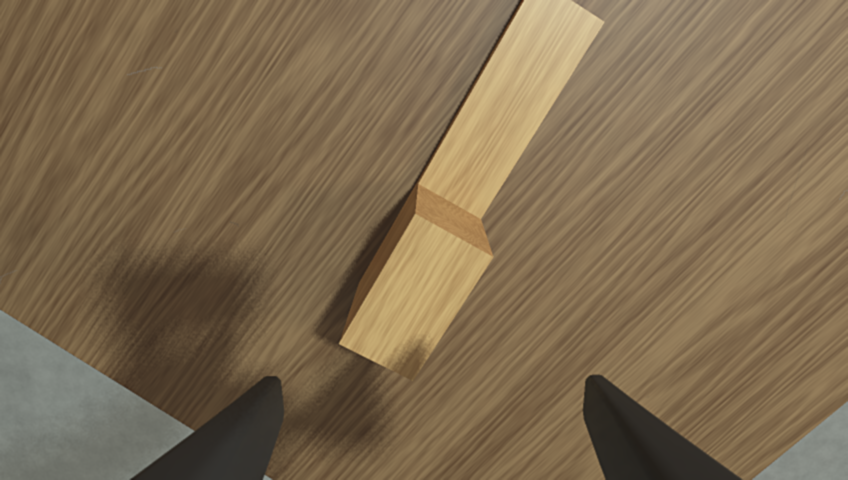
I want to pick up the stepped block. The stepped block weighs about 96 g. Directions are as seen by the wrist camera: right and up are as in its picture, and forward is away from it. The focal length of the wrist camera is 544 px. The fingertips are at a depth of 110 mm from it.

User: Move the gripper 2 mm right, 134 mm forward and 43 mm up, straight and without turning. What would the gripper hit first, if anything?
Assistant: Nothing
